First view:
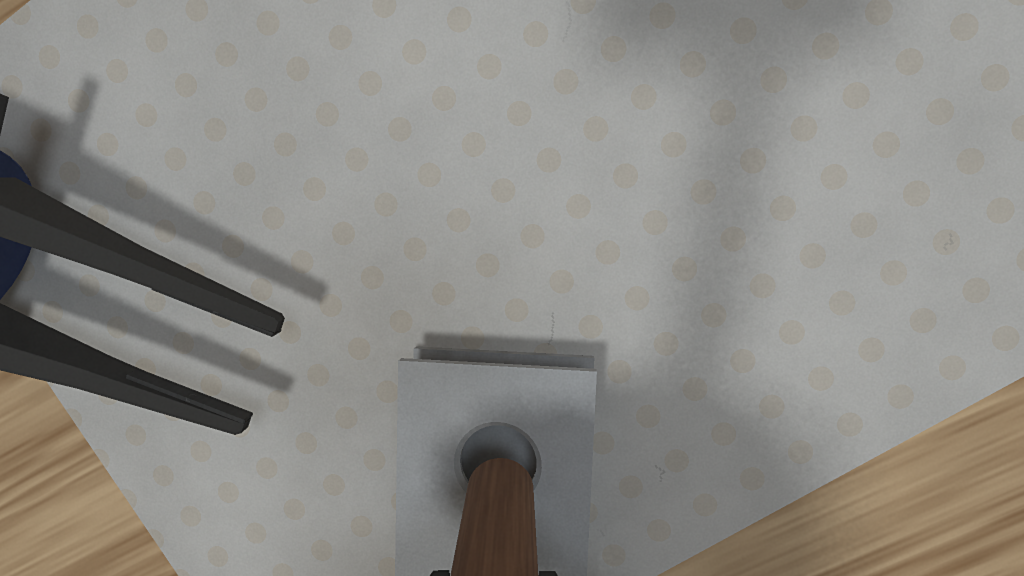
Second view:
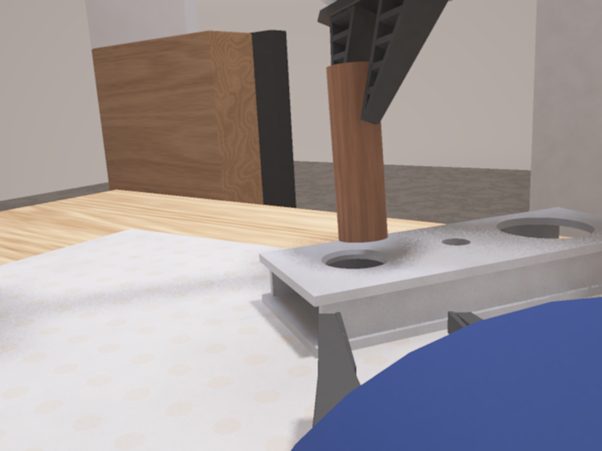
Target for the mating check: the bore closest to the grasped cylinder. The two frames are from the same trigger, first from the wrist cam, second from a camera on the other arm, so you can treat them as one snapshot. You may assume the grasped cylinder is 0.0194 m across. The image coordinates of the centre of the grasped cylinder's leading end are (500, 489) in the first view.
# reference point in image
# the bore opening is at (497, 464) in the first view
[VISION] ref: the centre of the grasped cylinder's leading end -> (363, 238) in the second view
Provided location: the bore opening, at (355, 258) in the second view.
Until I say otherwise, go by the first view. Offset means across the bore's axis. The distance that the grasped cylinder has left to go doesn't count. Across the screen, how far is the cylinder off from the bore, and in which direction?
2.9 mm to the right
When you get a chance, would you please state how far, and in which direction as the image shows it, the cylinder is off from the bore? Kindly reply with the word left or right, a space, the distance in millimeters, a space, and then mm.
right 2.9 mm
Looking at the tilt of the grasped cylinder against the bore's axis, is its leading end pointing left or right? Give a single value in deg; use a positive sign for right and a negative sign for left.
-5
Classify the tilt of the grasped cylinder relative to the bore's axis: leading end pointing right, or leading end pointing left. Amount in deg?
5° left
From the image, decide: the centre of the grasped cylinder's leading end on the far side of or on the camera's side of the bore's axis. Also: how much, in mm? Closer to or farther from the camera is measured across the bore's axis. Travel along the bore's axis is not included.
3.9 mm to the far side
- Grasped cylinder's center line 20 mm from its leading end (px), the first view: (498, 524)
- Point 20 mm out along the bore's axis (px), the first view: (488, 494)
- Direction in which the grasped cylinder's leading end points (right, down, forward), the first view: [0.01, -0.10, 0.99]
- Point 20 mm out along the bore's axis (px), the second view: (354, 208)
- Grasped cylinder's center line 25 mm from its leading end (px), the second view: (358, 174)
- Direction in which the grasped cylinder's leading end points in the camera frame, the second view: [0.08, 0.99, 0.14]
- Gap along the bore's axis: 7.2 mm
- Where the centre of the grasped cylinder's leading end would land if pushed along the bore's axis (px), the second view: (363, 255)
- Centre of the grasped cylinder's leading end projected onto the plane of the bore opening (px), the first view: (503, 479)
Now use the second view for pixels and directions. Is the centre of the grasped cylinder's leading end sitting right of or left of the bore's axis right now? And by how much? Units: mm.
3.1 mm right
